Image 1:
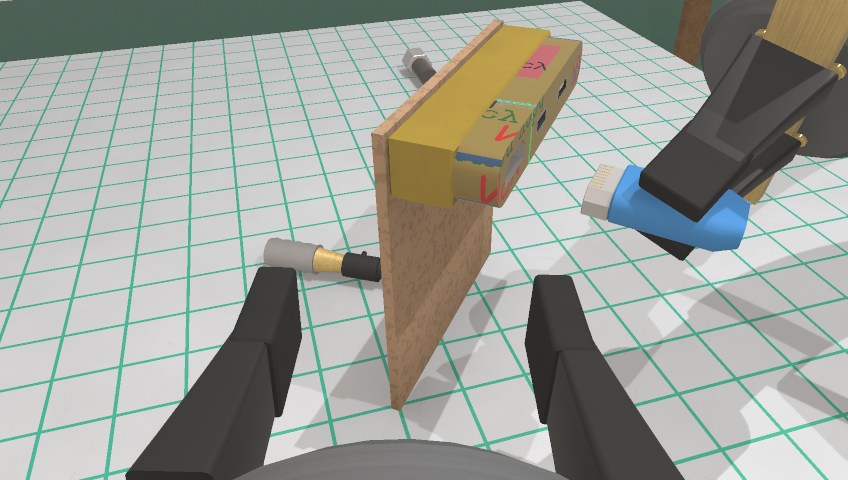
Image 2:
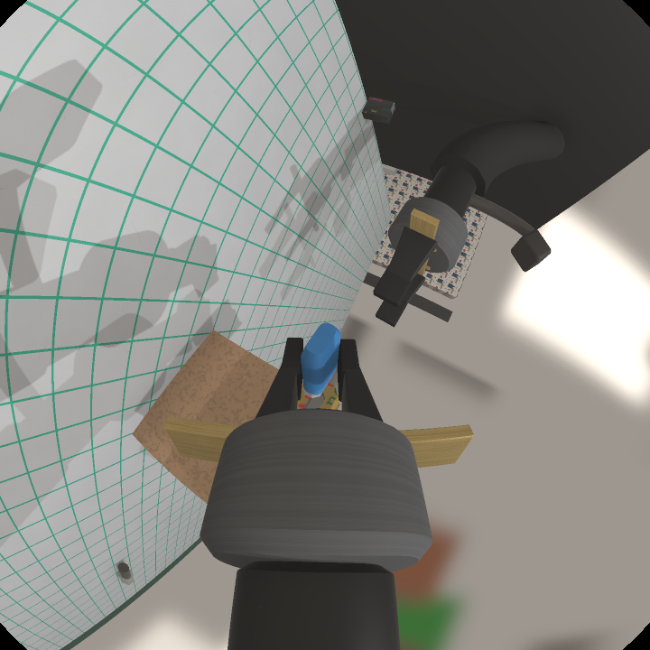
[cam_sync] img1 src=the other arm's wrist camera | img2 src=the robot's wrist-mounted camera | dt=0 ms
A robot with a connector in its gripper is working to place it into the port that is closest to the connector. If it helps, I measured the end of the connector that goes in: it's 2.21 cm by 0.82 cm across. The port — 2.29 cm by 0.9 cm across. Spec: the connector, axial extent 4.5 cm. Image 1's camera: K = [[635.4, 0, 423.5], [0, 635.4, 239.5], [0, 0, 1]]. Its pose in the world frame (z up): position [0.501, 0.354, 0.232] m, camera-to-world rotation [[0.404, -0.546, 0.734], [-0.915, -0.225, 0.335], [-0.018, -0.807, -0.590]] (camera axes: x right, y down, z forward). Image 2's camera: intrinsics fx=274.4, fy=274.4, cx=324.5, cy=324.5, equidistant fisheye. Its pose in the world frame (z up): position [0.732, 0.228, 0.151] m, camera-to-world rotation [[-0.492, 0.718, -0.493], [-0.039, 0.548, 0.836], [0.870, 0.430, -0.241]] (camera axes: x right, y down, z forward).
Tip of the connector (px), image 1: [592, 185]
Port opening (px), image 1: [515, 161]
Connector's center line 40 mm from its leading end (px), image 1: [725, 220]
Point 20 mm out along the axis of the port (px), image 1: [574, 172]
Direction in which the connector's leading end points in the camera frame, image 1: [-0.89, -0.29, 0.35]
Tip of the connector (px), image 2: [320, 382]
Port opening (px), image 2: [313, 405]
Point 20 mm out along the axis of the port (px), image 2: [313, 395]
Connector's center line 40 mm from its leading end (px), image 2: [321, 344]
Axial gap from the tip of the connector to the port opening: 27.2 mm
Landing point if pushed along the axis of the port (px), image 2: [319, 396]
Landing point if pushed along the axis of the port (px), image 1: [509, 169]
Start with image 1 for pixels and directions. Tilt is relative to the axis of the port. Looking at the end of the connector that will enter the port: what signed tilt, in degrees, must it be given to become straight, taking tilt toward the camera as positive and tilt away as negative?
2°
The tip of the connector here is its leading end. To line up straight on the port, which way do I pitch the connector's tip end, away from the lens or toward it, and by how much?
Toward the lens, 2°
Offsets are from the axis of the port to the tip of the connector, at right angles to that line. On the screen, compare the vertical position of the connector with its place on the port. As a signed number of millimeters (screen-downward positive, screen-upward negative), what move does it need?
-3.1 mm
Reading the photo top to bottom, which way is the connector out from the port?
Toward the bottom
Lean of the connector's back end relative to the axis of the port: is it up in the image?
No
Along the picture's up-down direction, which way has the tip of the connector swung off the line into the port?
Upward
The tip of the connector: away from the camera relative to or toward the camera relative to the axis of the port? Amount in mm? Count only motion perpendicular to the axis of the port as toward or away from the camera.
Toward, 6.4 mm
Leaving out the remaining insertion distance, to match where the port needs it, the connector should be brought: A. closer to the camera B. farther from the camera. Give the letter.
B
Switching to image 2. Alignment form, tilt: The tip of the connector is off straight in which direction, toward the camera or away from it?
The tip is off straight by 4° toward the camera.
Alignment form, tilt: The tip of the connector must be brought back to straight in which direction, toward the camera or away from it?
The tip must be brought back 4° away from the camera.
